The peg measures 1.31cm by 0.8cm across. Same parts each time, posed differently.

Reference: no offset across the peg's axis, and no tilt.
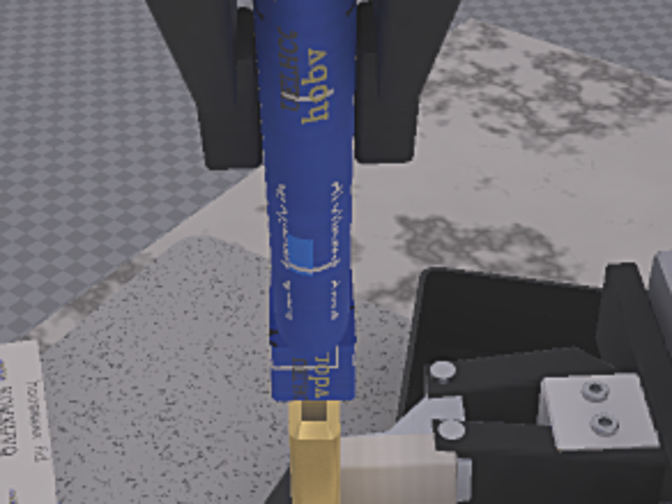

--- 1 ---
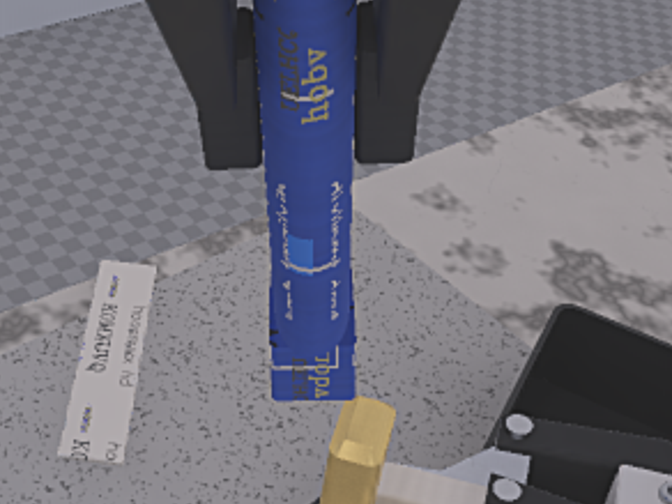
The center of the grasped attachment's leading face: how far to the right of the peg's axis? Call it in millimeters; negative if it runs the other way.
-9.2

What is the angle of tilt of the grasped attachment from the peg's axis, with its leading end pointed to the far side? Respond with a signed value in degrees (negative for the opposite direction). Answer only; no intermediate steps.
-1

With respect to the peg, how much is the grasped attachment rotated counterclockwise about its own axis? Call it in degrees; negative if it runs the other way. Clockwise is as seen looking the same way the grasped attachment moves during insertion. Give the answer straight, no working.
16
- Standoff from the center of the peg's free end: 3.5 mm

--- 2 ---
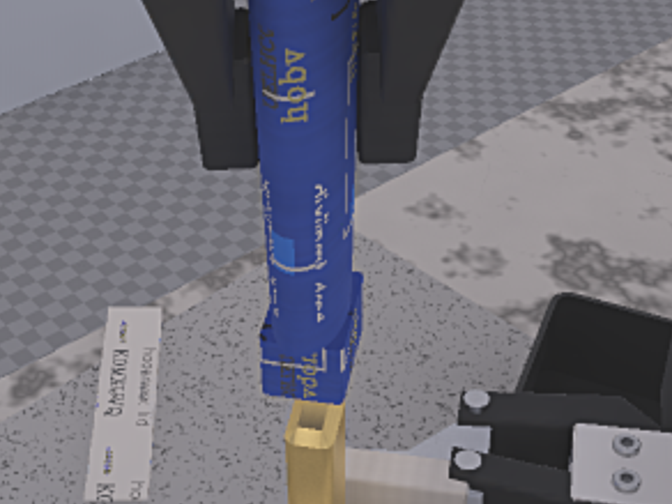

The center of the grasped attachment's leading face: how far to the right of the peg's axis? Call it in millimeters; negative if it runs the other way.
-0.1

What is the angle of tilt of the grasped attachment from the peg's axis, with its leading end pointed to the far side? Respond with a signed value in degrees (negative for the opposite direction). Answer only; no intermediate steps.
0

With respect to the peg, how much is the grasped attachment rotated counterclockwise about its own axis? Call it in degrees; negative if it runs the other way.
0
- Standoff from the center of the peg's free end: 10.5 mm

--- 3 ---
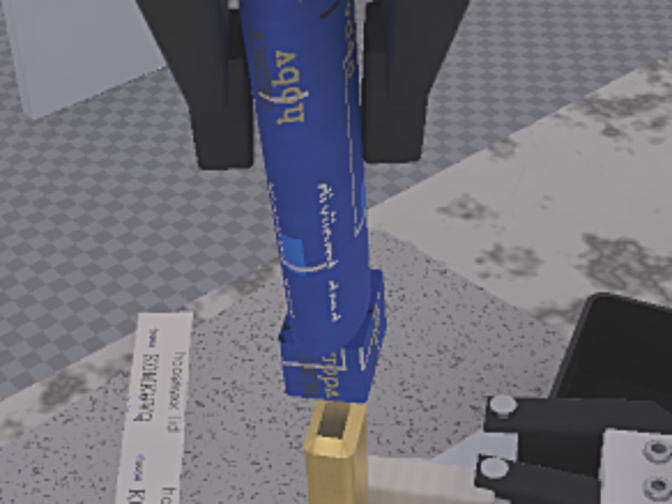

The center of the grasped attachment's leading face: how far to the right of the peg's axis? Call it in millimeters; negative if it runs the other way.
0.8

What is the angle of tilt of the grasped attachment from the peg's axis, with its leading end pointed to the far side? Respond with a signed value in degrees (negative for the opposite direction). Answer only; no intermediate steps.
0

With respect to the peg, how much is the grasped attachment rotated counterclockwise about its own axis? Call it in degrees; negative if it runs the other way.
0
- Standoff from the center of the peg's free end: 9.3 mm

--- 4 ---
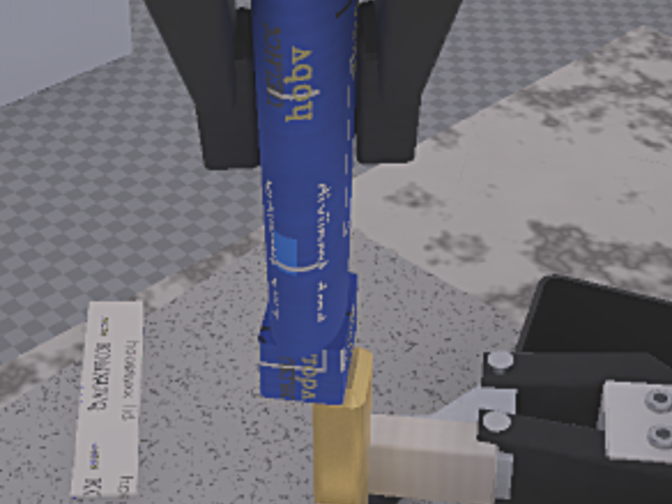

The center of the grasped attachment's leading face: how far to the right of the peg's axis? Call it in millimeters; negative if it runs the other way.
-5.0

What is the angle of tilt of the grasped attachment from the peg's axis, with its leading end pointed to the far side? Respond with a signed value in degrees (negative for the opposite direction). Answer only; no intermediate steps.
0

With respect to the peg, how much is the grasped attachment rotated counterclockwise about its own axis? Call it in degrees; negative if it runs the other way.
1
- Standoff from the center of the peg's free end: 0.2 mm

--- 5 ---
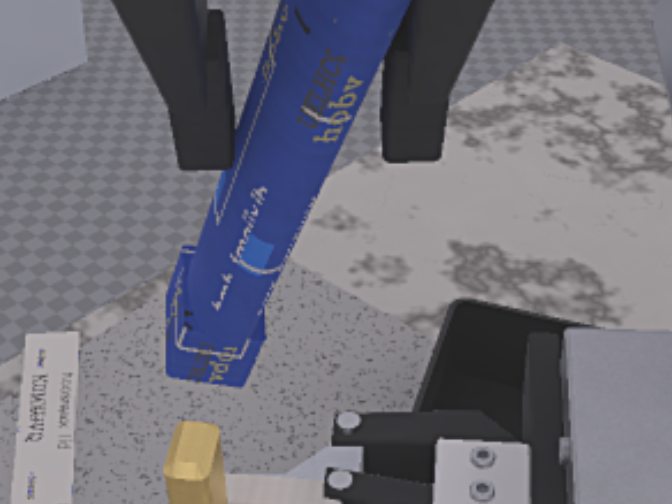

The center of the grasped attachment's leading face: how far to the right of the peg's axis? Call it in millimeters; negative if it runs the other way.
4.1

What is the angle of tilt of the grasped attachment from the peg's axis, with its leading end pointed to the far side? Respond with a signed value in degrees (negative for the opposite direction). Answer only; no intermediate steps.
7

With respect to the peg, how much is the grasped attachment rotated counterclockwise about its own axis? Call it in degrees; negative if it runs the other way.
13
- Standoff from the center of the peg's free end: 24.7 mm

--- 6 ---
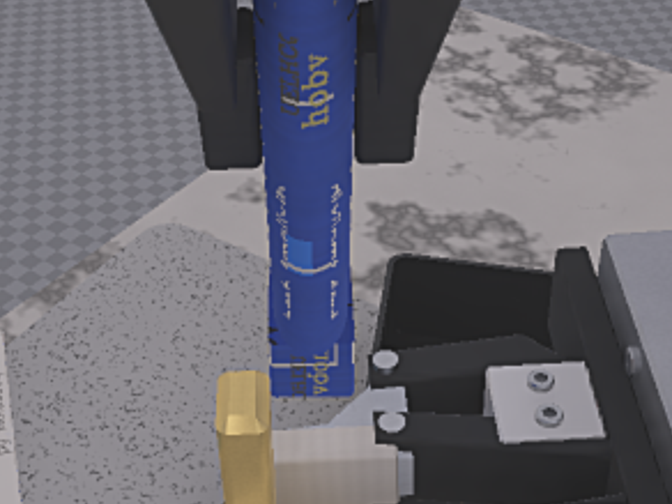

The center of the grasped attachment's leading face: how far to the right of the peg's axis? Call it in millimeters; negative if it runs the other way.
10.8

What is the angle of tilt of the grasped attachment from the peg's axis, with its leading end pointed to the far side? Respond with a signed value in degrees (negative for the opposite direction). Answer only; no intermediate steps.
1

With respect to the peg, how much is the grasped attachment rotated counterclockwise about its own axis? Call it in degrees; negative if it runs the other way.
-1
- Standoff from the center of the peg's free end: 1.4 mm
